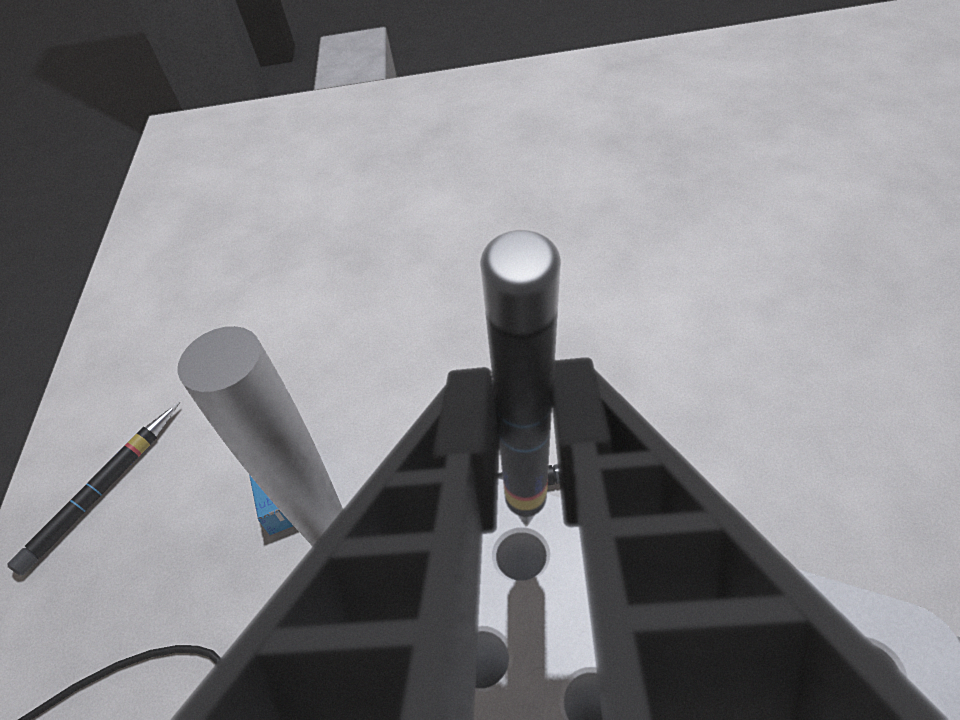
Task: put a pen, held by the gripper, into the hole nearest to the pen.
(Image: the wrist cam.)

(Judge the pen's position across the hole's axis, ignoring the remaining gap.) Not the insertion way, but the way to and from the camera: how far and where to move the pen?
3.0 mm closer to the camera

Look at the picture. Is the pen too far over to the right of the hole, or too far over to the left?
right

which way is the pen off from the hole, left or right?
right

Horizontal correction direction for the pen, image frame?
left

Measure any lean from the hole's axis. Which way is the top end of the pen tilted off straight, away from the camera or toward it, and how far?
Toward the camera, 10 degrees

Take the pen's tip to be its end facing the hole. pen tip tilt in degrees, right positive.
-2

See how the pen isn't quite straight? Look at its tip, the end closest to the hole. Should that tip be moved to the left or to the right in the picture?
Right

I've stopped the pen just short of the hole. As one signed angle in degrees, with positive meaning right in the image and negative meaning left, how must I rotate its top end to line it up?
-2°
